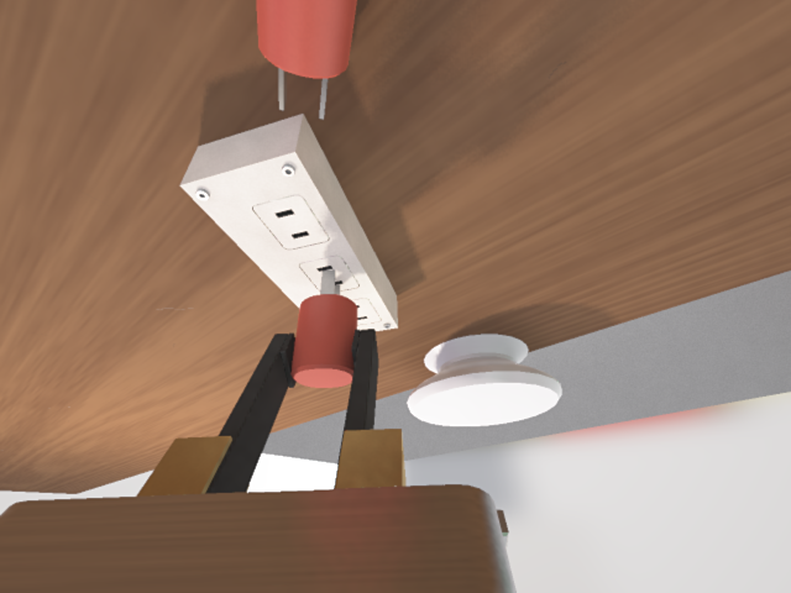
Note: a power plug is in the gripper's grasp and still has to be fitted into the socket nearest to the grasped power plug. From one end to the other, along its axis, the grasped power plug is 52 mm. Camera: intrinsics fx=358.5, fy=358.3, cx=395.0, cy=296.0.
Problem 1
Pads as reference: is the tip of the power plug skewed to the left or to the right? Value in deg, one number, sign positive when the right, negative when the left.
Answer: 0
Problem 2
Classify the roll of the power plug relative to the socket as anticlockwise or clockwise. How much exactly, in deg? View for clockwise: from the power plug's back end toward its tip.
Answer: Clockwise, 12°
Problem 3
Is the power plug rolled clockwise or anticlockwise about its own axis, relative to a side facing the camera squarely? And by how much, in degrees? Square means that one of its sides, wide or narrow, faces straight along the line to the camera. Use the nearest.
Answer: Anticlockwise, 15°
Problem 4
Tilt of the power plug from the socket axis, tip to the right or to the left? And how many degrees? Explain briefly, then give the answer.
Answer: Tip at (331, 278)
50 mm back along its center line: (324, 374)
If it were straight, that would be at (323, 373)
The difference has a component of 1.0 px to the right
At about 2.41 px/mm, that's 1.0 / 2.41 = 0.4 mm
Its back end leans asin(0.4 / 50) = 0° that way
Answer: 0°
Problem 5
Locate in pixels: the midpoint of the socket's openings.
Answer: (330, 276)
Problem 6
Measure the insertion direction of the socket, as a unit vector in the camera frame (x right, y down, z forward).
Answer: [-0.03, -0.83, 0.56]
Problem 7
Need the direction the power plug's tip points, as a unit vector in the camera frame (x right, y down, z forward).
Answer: [-0.03, -0.84, 0.54]
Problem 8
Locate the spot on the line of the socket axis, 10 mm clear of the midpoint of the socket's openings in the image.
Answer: (328, 292)
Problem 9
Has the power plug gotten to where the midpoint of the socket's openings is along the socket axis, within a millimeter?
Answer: Yes
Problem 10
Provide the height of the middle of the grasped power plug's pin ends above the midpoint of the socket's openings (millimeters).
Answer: 0.3 mm
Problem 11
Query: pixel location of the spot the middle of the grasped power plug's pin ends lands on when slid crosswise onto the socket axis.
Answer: (330, 276)
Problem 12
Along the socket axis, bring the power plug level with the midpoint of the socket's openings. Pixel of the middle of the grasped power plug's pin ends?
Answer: (331, 278)
